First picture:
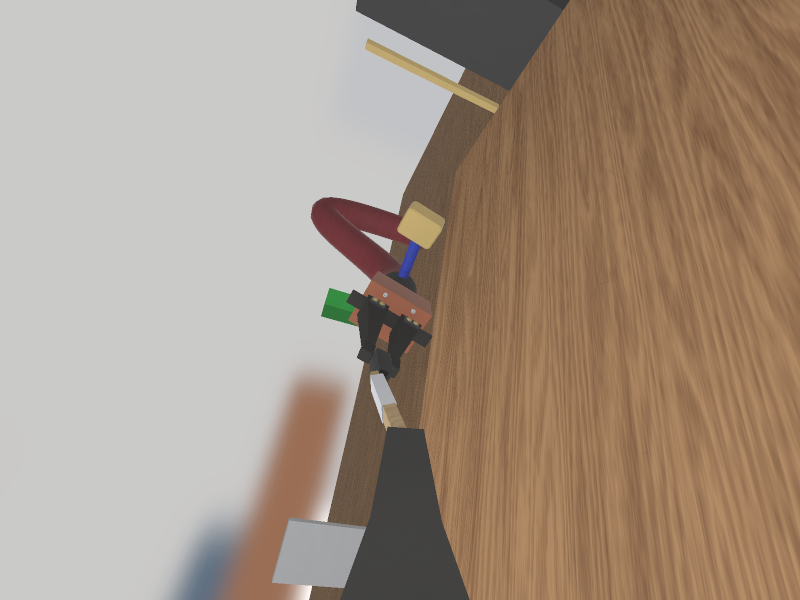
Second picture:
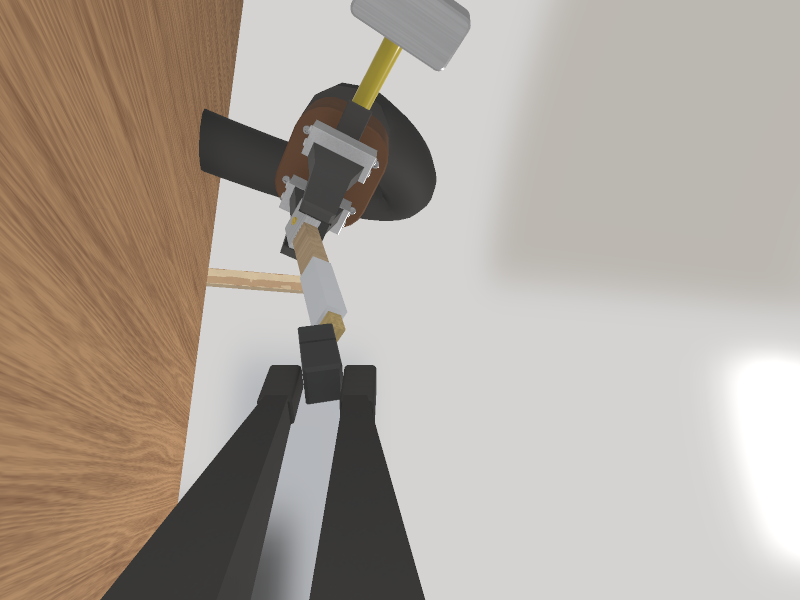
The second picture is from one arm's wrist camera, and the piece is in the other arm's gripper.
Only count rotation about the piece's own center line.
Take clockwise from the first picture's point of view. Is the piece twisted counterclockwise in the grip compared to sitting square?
Yes
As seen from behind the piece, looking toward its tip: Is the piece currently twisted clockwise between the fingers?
No
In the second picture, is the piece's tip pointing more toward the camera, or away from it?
Toward
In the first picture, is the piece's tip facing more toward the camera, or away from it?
Away
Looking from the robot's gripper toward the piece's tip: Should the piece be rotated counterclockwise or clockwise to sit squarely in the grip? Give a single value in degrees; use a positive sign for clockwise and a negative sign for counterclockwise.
6.2
